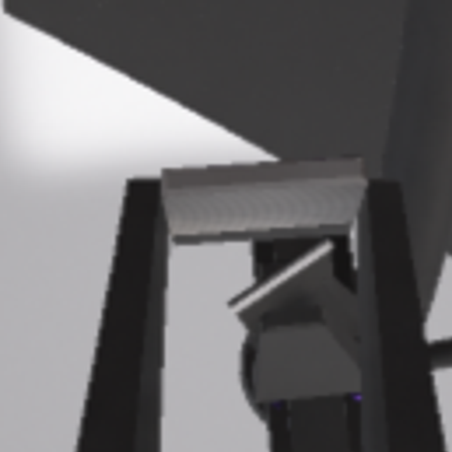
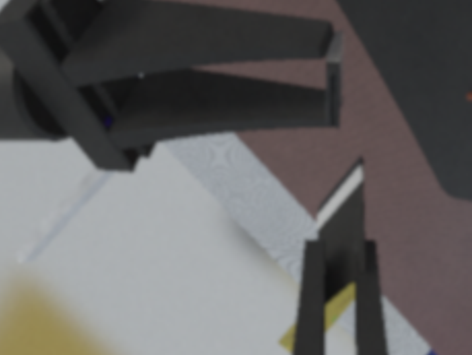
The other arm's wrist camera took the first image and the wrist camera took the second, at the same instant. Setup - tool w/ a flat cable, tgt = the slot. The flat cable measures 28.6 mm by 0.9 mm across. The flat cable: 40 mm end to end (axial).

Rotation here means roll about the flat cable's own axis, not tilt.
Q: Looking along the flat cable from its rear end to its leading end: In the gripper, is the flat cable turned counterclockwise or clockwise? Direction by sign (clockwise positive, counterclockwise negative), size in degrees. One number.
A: +29
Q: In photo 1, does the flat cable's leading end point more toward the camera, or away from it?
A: toward
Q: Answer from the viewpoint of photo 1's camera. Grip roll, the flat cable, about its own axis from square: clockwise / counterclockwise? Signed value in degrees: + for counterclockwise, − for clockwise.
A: +29
